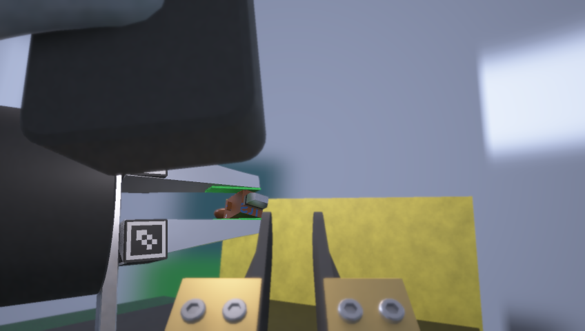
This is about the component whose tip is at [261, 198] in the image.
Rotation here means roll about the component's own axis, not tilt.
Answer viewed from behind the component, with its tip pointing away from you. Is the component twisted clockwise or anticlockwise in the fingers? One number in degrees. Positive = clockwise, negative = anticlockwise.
-15
